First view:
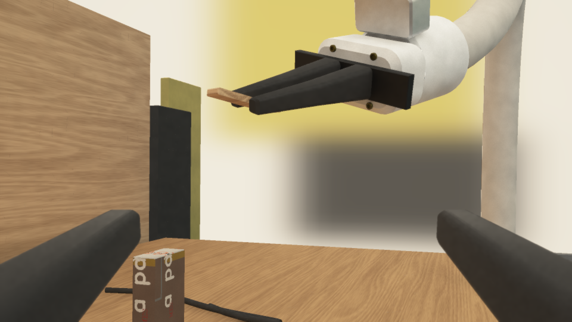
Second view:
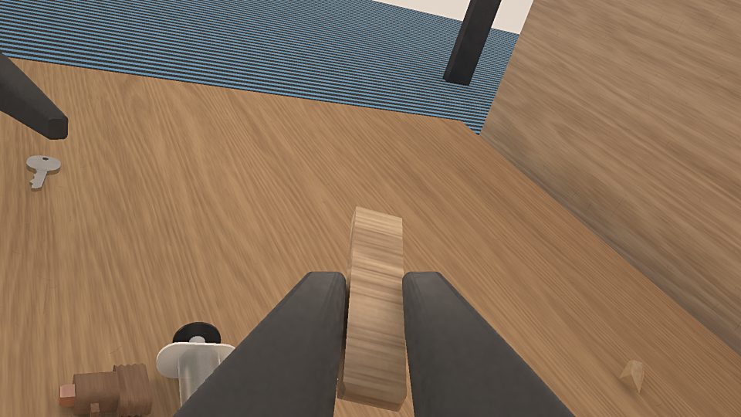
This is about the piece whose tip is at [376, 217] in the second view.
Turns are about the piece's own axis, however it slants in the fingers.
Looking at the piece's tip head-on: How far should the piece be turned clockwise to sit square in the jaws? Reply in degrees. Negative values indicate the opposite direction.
17

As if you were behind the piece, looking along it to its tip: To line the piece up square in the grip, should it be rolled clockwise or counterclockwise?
Counterclockwise

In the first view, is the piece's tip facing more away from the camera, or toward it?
Toward

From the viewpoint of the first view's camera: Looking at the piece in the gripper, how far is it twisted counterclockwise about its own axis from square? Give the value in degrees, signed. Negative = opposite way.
17

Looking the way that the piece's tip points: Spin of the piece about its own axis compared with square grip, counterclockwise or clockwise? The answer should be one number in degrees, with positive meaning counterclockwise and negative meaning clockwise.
-17
